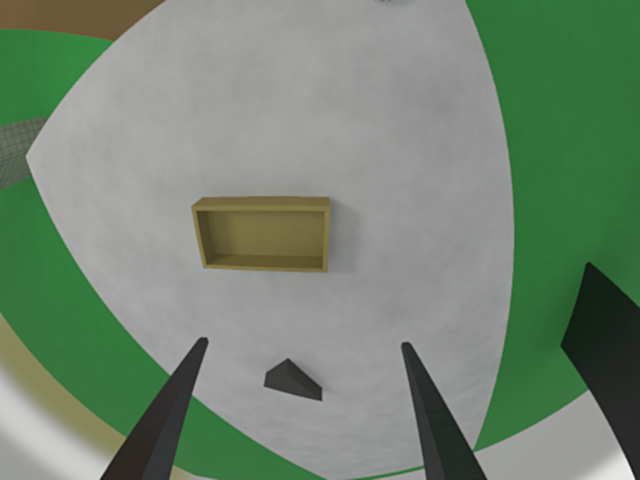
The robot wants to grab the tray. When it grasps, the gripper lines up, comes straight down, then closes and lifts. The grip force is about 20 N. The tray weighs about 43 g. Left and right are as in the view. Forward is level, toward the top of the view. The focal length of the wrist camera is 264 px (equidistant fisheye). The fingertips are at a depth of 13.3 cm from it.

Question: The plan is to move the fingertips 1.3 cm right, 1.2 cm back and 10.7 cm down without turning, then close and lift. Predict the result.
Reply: A finger hits the tray on the way in.
